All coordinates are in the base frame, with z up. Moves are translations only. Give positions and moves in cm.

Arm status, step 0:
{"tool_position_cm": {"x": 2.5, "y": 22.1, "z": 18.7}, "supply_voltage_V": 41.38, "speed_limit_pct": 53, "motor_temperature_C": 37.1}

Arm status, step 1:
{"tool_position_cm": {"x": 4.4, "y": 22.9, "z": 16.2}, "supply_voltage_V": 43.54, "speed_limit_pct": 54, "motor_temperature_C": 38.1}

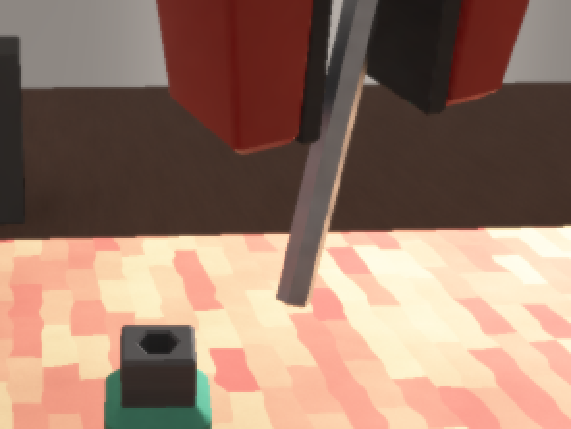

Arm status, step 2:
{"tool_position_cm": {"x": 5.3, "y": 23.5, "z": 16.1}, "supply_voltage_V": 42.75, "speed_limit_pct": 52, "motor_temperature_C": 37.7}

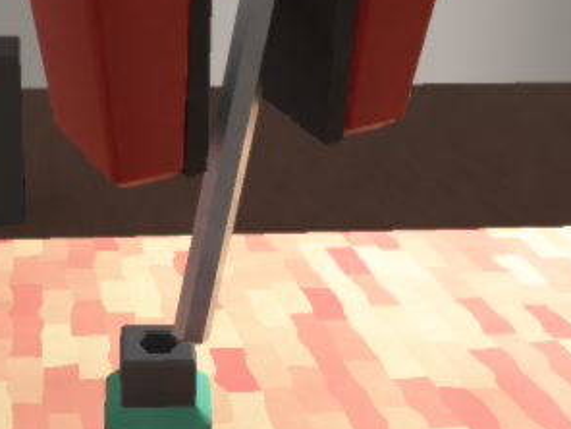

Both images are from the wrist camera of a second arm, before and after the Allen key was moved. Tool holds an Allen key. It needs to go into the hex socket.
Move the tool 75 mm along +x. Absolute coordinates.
{"x": 12.8, "y": 23.5, "z": 16.1}
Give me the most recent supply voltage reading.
42.75 V
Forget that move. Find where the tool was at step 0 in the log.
{"x": 2.5, "y": 22.1, "z": 18.7}
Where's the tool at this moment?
{"x": 5.3, "y": 23.5, "z": 16.1}
